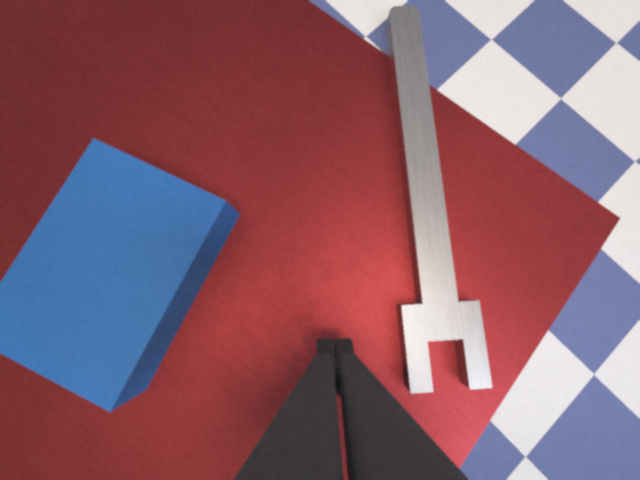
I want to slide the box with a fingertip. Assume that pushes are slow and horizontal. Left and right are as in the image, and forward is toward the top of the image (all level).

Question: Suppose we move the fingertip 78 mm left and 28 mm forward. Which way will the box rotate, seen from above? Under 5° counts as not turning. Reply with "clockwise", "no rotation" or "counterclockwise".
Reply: no rotation

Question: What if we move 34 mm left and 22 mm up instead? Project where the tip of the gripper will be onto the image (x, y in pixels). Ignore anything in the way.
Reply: [236, 362]

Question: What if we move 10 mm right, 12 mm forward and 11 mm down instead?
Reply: [353, 315]
